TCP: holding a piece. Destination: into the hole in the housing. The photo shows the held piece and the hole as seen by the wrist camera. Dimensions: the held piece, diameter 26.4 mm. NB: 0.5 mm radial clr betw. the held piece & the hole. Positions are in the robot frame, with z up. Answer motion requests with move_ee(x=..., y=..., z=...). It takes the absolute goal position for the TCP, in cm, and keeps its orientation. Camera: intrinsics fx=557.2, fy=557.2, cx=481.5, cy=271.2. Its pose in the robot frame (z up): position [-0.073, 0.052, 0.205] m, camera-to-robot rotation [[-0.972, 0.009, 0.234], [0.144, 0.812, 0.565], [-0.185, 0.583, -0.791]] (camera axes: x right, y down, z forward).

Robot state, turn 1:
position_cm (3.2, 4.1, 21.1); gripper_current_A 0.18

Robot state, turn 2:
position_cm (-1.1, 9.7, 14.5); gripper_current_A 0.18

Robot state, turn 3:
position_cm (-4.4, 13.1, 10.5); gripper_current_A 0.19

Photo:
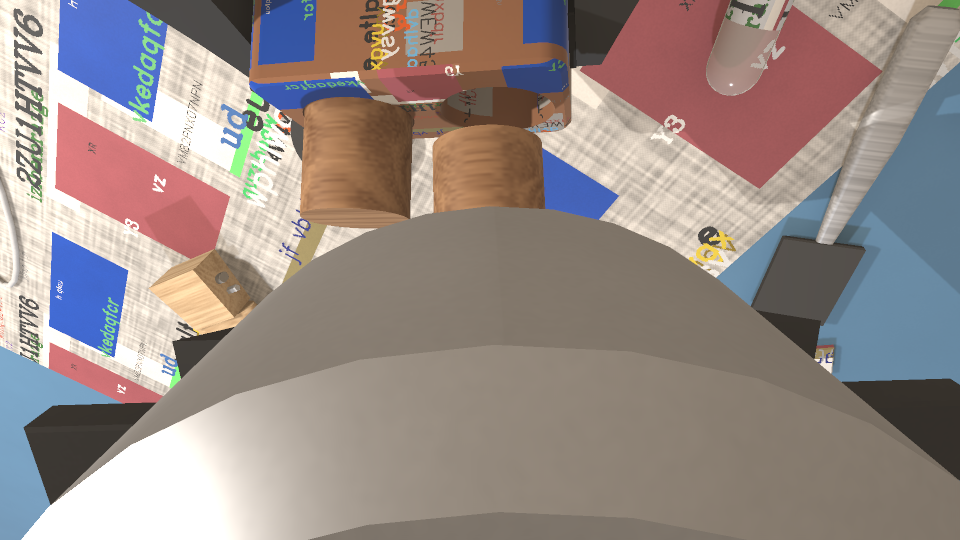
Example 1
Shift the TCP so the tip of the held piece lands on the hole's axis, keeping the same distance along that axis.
move_ee(x=-4.7, y=13.0, z=10.6)
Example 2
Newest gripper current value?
0.19 A
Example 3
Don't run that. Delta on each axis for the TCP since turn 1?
(-7.6, 9.0, -10.6)
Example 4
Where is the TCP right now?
(-4.4, 13.1, 10.5)
